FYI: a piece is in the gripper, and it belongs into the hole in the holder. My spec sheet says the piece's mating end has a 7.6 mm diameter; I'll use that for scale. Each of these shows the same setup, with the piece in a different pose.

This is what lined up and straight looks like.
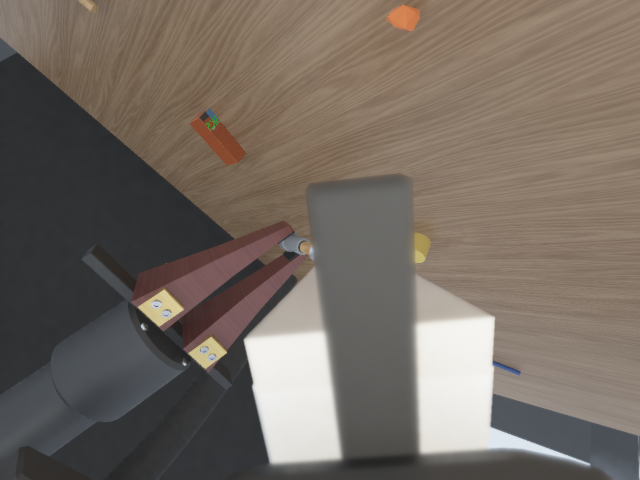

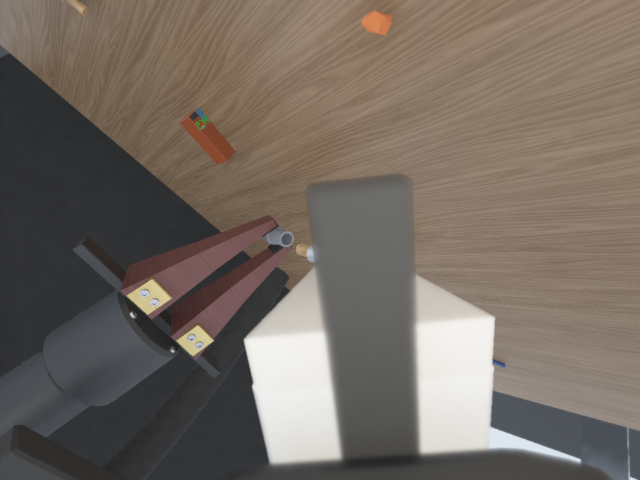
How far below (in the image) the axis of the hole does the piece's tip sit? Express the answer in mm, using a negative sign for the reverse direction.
2.9
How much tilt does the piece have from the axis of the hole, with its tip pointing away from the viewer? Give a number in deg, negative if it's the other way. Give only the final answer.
-3
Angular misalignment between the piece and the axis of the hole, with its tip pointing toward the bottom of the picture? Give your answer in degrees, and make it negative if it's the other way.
2
